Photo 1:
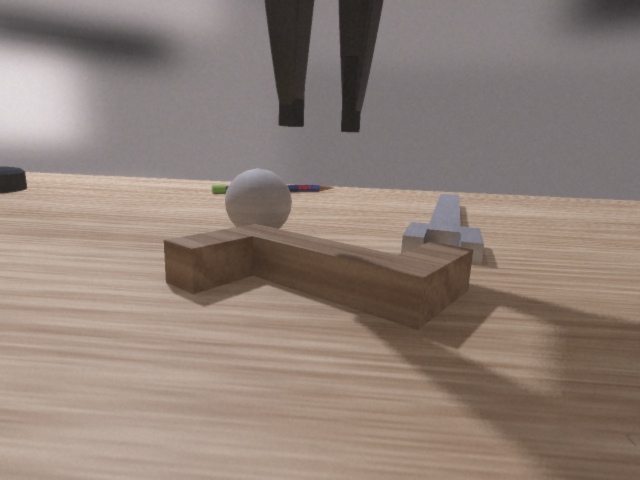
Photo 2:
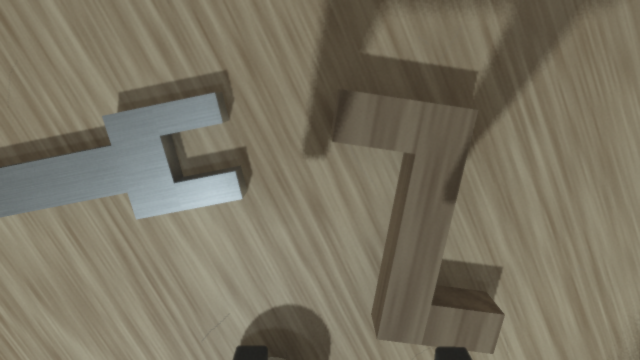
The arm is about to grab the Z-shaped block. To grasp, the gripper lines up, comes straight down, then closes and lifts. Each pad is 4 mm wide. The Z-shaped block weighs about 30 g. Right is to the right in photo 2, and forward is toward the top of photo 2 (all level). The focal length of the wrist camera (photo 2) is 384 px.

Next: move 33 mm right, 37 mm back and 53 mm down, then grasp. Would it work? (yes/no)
no
